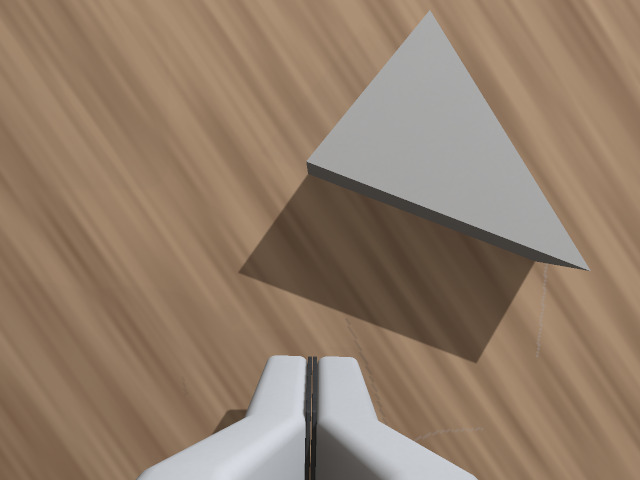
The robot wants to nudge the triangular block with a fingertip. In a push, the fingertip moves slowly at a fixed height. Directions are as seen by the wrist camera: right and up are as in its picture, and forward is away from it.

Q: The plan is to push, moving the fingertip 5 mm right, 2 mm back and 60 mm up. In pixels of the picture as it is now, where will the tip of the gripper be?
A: (335, 132)

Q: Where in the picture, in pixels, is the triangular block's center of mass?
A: (428, 156)

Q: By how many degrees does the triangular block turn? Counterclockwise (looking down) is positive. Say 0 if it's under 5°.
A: -41

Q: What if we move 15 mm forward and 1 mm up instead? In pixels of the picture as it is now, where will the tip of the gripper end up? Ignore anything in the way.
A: (312, 382)

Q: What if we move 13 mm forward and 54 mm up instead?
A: (312, 167)
